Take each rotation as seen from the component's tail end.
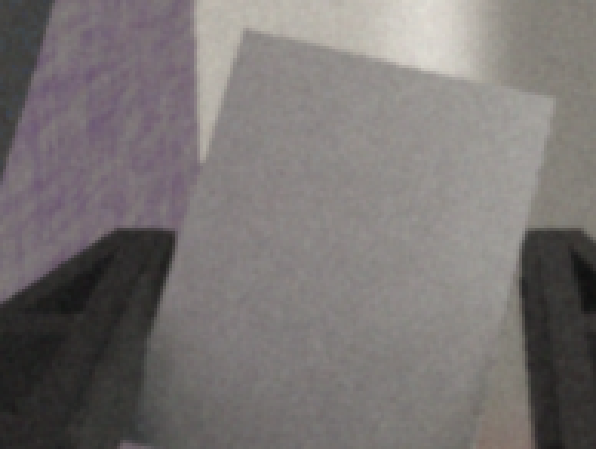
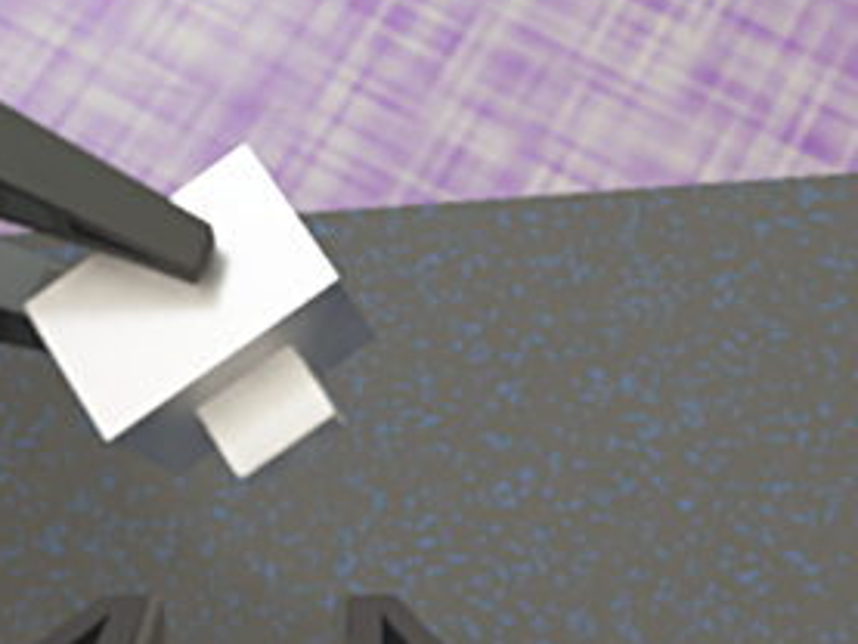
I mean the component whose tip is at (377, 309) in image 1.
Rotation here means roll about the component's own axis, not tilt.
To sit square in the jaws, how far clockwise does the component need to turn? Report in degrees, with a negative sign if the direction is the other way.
-14
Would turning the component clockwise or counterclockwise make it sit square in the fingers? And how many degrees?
counterclockwise, 14 degrees
